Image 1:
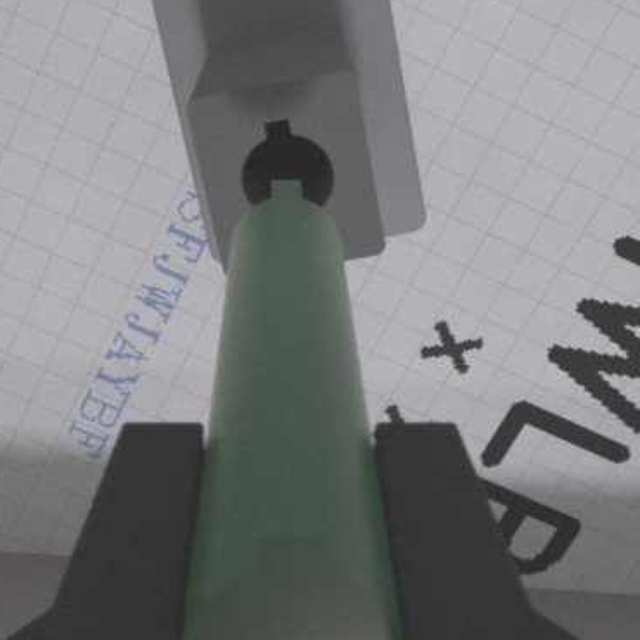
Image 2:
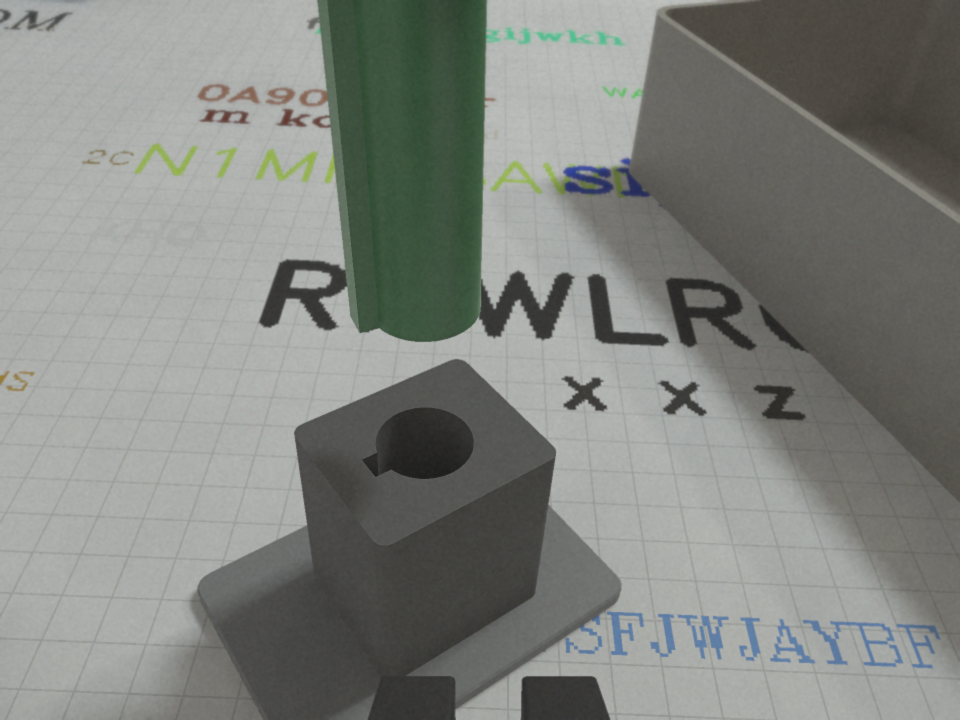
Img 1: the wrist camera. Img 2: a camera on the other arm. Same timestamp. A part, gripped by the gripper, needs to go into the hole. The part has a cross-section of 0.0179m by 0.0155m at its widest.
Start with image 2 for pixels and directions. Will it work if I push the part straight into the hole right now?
No. Roll the part 11° counterclockwise, as seen from its rear end. Then guide it straight in.
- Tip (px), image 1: (286,248)
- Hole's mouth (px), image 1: (287,178)
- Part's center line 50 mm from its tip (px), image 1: (289,482)
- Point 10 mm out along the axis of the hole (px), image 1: (287,201)
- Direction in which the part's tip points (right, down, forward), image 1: [0.00, -0.23, 0.97]
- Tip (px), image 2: (425,306)
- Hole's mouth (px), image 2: (424,441)
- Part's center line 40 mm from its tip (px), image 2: (415,12)
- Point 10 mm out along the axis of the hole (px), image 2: (425,396)
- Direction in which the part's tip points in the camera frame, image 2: [-0.02, 0.76, 0.65]
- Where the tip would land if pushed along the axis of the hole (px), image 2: (424,442)
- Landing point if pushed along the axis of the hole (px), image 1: (287,178)

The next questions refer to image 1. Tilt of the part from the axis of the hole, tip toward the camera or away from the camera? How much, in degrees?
Away, 1°
